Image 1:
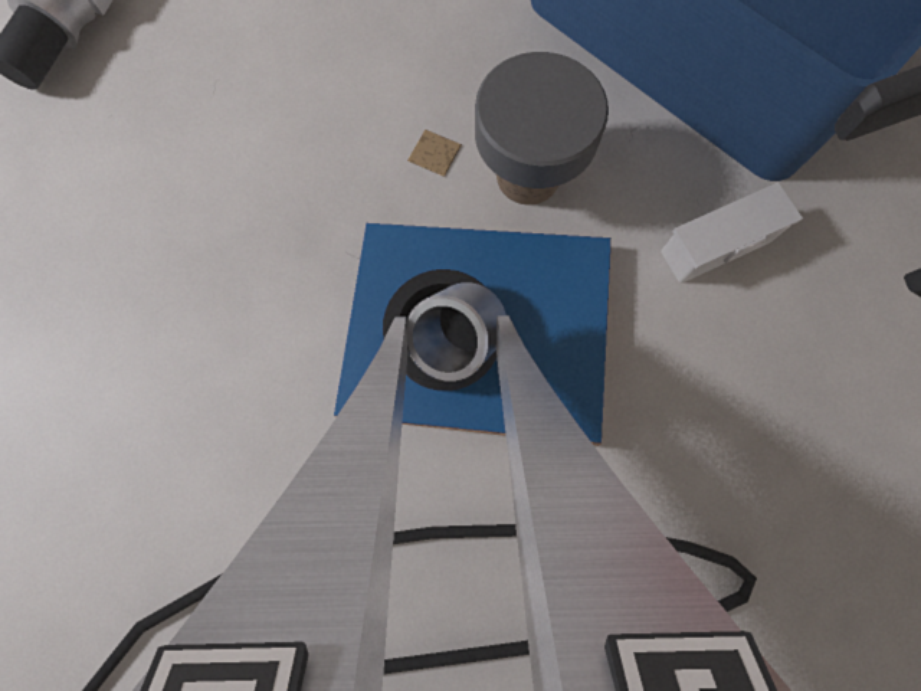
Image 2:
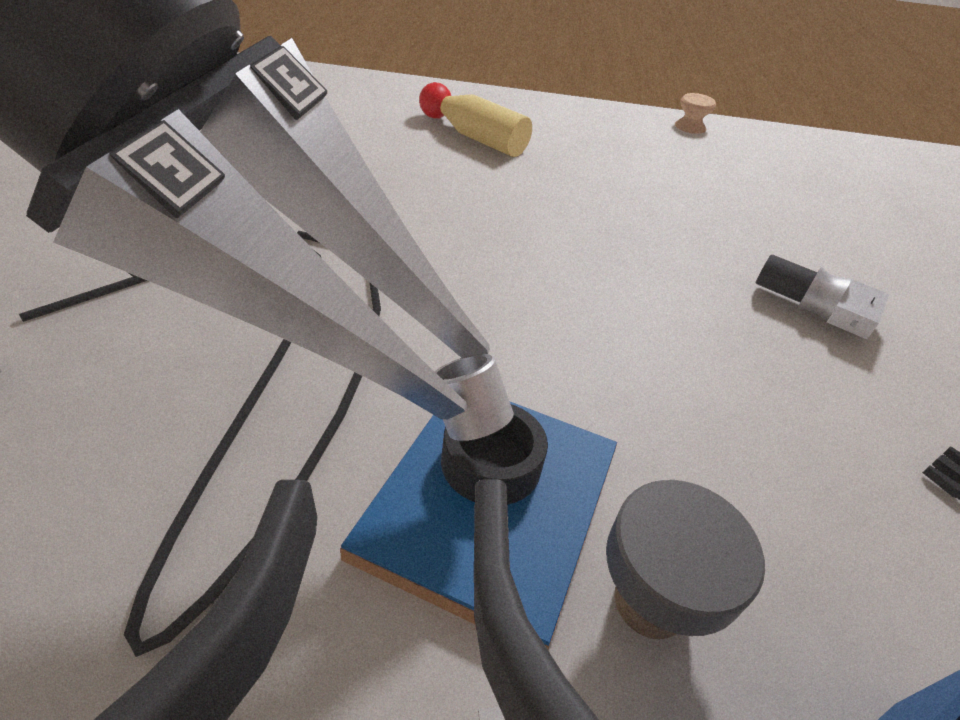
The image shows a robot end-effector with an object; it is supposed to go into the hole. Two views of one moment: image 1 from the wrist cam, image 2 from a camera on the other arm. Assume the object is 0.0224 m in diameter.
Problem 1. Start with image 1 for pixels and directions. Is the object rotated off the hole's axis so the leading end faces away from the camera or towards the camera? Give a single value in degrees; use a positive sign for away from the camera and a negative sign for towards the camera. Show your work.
Leading end at [468, 321]
20 mm back along its center line: [445, 339]
If it were straight, that would be at [462, 297]
The difference has a component of 30.3 px towards the camera
At about 3.76 px/mm, that's 30.3 / 3.76 = 8.1 mm
Its tail end leans asin(8.1 / 20) = 24° that way, so its leading end points away from the camera
So: 24
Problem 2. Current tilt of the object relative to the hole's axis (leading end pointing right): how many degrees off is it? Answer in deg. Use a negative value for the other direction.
22
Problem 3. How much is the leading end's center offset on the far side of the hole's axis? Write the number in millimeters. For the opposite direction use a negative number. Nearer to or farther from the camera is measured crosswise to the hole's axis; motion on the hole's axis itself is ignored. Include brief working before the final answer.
Image 1: leading end at [468, 321], hole at [440, 323]
Image 2: leading end at [480, 423], hole at [496, 437]
Let g be the gap along the axis, d the offset away from image 1's camera, and s the offset to the right in image 1
s ≈ 8.2 mm
In image 1 it looks -2.4 mm out along the axis: 0.32 g + 0.94 d - 0.07 s = -2.4
In image 2 it looks 3.6 mm out along the axis: 0.67 g + 0.12 d - 0.73 s = 3.6
Solving: g = 15.6 mm, d = -7.3 mm
So: -7.3
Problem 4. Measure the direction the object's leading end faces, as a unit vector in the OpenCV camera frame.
[0.31, -0.26, 0.91]
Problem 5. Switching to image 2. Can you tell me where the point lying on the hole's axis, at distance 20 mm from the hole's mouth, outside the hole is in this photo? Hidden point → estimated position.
[503, 397]
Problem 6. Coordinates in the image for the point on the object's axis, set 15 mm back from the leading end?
[466, 382]
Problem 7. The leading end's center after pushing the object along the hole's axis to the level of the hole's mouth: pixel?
[476, 453]
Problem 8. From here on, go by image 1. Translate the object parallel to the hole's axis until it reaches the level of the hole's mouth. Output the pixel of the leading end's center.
[472, 336]
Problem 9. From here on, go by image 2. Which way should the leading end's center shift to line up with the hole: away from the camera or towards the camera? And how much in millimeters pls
9.1 mm away
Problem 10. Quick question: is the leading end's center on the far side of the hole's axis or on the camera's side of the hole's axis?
camera's side
